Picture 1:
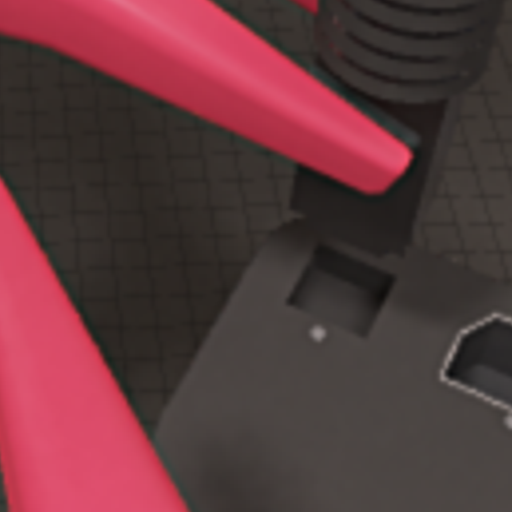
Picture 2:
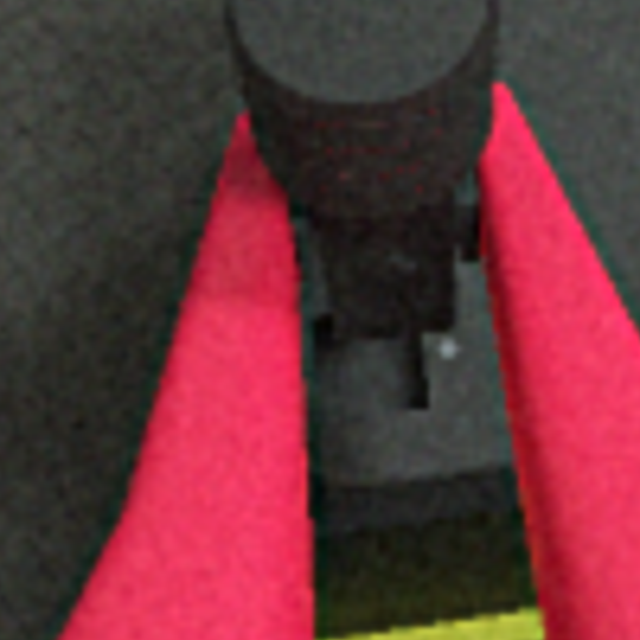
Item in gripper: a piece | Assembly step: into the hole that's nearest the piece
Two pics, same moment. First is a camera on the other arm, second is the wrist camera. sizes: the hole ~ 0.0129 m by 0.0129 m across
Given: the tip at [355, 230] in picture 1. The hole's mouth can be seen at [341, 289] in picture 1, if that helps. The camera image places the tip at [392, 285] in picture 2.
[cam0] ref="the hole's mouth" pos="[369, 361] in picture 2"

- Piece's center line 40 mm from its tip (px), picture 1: [401, 36]
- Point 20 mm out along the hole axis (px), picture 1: [360, 209]
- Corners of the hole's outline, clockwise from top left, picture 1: [318, 242], [397, 276], [365, 339], [285, 303]
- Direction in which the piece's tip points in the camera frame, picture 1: [0.02, 0.68, 0.74]
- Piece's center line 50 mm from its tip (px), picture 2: [366, 44]
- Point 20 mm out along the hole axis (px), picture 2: [359, 294]
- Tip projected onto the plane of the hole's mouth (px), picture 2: [398, 351]
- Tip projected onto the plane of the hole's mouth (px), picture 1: [337, 308]
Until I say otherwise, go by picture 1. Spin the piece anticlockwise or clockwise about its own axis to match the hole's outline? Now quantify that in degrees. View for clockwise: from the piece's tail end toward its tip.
0°
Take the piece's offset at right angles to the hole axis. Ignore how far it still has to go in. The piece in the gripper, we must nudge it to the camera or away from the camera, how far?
Away from the camera, 3.6 mm.
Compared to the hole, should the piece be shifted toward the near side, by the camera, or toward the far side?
Toward the far side, 3.6 mm.
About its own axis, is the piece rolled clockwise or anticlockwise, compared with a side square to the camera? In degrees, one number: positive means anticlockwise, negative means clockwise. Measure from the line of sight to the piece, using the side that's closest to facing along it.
-12
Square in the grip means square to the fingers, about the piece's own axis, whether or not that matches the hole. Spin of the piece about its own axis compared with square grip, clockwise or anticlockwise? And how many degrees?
0°
